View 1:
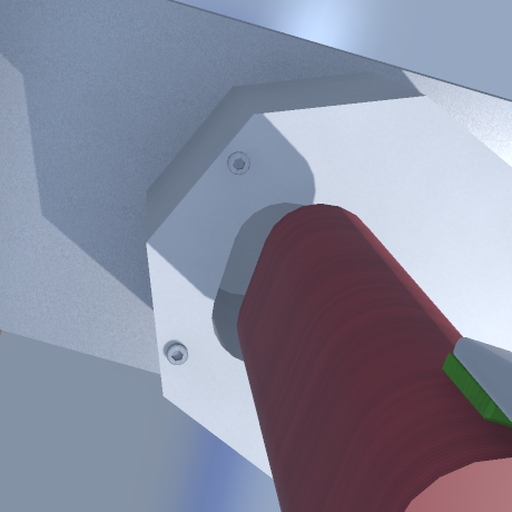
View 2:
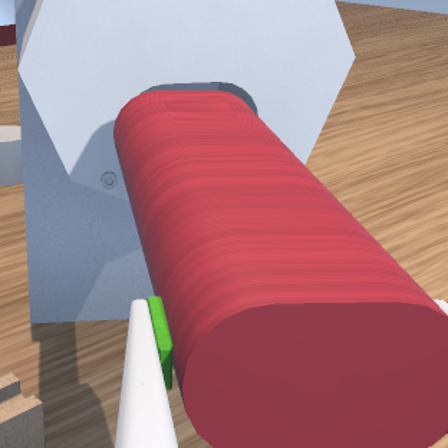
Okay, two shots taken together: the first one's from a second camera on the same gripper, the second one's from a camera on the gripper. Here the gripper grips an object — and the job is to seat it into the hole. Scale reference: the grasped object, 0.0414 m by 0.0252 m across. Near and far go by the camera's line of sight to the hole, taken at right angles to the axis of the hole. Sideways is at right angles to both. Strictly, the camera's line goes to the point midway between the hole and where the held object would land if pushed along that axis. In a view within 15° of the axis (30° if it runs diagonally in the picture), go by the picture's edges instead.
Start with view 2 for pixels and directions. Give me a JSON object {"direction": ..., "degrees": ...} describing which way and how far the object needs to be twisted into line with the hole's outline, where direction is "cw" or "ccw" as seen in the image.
{"direction": "ccw", "degrees": 1.9}
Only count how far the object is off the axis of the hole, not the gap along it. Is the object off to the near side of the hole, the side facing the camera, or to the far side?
near
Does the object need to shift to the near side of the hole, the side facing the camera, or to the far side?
far
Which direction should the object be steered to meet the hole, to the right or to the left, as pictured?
It should be steered to the right.
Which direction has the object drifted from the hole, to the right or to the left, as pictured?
It has drifted to the left.
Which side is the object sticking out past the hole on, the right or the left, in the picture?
left
